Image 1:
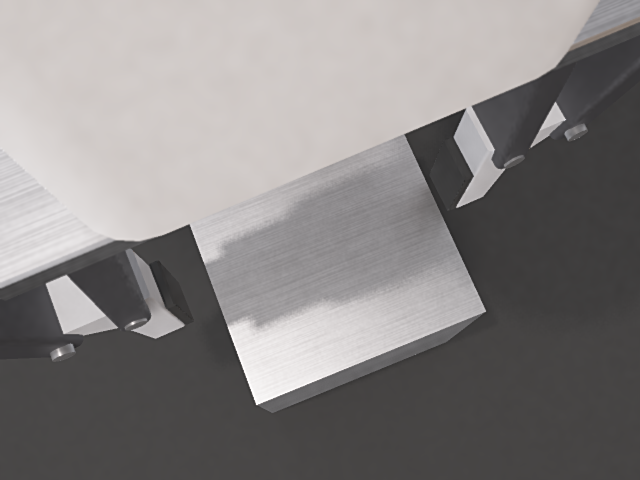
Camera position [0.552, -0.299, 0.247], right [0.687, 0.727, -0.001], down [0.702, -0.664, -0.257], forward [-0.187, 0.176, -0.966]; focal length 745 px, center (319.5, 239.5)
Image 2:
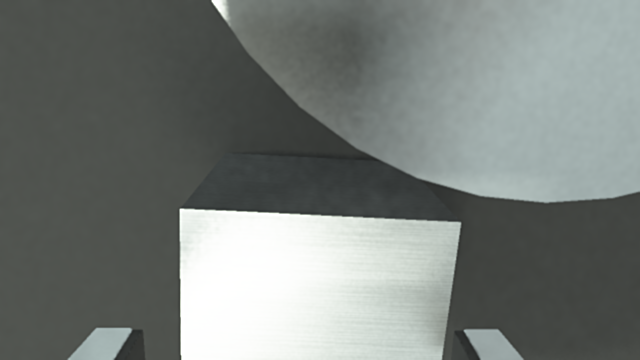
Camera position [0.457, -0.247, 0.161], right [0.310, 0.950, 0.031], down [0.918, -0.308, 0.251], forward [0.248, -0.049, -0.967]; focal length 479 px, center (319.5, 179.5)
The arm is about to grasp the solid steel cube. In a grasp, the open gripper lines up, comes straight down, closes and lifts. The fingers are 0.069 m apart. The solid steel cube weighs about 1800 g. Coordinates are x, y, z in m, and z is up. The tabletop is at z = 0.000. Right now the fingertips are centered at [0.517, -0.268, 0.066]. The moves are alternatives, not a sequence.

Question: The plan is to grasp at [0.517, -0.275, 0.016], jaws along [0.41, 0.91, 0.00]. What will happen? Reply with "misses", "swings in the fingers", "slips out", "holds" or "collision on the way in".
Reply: collision on the way in

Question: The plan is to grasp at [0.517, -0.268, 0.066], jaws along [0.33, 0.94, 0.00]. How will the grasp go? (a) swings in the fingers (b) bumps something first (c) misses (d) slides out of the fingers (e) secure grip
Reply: c

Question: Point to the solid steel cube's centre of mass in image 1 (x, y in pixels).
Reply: [325, 271]

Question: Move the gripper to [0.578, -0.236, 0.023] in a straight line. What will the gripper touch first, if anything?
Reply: The solid steel cube
